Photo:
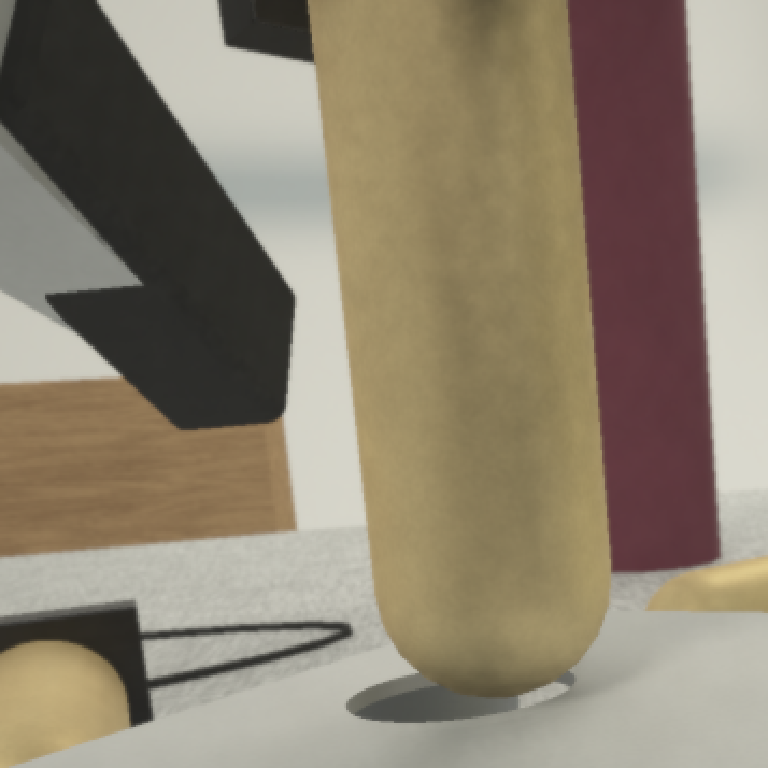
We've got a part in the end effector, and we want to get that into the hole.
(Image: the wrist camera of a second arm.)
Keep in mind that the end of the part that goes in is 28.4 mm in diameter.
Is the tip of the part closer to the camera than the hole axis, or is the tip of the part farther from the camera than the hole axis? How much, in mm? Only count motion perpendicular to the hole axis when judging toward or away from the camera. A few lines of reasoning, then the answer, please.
Leading end at [505, 692], hole at [462, 689]
Gap along the axis ≈ 0.2 mm
Pushed straight in, it lands at [505, 693]
Its miss has a component of 8.9 px closer to the camera
Scale that way ≈ 1.88 px/mm
Offset = 8.9 / 1.88 = 4.7 mm
Final answer: closer, 4.7 mm

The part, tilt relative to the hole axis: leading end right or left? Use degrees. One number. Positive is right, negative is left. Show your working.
Leading end at [505, 692]
50 mm back along its center line: [466, 277]
If it were straight, that would be at [464, 277]
The difference has a component of 1.9 px right
At about 8.7 px/mm, that's 1.9 / 8.7 = 0.2 mm
Its rear end leans asin(0.2 / 50) = 0° that way
Final answer: 0

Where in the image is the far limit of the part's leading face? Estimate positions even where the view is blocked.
[504, 687]

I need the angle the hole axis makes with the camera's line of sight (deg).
77°

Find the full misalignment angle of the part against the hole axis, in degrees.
0°
